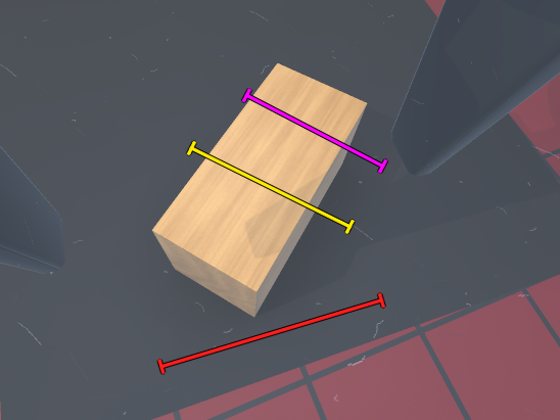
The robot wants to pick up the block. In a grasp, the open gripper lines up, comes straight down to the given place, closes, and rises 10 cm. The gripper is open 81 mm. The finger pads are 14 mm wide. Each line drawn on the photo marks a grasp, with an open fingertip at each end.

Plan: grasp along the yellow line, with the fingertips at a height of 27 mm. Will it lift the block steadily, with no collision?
Yes
